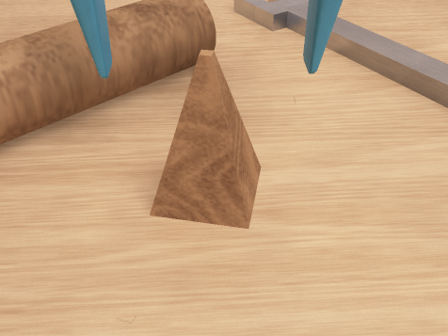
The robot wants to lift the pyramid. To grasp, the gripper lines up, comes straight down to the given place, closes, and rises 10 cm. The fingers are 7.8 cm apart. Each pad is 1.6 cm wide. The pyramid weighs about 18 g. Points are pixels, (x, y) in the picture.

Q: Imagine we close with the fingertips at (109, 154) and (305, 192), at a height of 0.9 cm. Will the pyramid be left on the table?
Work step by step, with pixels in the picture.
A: Way in: clear.
The fingers overlap it by 4.9 cm from their tips.
Width at the pads: 3.2 cm
Once gripped, the pads press on it about 15° from head-on.
Weight: about 18 g
Center of mass: (207, 156), 0.1 cm horizontally from the middle of where it's gripped
The pads can hold that.
Answer: No
